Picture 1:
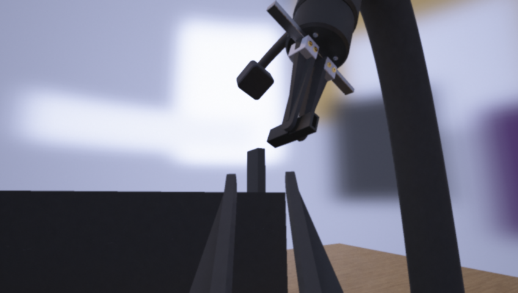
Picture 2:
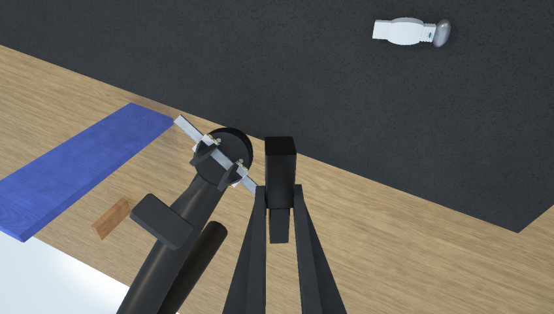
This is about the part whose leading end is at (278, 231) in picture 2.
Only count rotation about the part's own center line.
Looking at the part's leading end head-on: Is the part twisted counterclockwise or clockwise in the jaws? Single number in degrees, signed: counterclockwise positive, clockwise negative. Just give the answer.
-3

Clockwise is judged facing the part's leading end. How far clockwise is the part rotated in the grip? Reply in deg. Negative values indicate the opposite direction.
3

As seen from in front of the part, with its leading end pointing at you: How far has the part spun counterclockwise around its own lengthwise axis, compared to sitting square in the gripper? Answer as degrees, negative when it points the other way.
-3
